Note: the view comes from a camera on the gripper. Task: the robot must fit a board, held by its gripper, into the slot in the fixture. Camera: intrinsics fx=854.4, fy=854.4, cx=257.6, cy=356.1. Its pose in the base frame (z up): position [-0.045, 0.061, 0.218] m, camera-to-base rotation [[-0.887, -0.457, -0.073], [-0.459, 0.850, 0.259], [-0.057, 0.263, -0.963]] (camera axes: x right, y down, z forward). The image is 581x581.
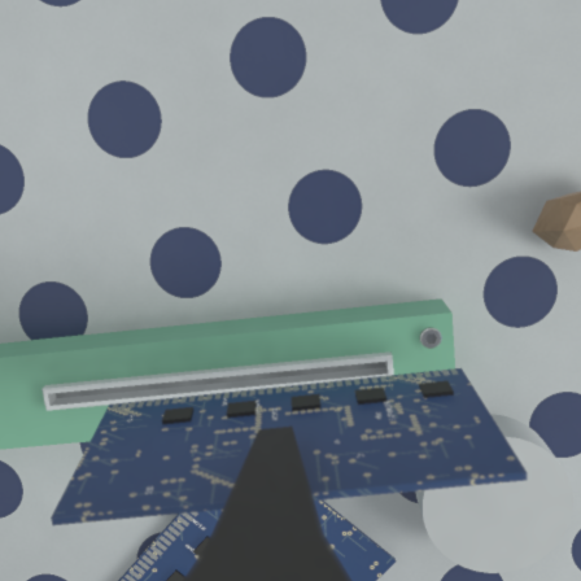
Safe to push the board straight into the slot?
No. Tilt the board's rear end 3° left and 2° toward the camera, pivoting on its leading end. Shift the board 16 mm left and 5 mm away from the camera. Then slide it straight in.

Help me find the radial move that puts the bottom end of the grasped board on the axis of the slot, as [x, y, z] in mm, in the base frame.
[14.1, 9.2, 0.0]

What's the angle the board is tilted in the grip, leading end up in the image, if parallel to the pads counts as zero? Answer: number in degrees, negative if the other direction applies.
0

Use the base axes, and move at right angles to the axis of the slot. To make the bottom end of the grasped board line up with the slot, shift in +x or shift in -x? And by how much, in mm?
14 mm +x

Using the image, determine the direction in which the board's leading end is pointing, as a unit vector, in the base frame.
[0.05, -0.03, -1.00]

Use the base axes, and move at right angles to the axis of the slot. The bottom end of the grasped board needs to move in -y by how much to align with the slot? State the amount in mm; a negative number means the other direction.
-9
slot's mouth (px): [215, 384]
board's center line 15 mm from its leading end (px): [283, 413]
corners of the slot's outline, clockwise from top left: [49, 393], [385, 361], [386, 374], [51, 405]
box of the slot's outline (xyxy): [49, 361, 386, 405]
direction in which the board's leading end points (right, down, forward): [0.02, -0.31, 0.95]
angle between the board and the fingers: 0°
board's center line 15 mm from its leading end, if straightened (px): [281, 410]
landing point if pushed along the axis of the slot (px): [284, 378]
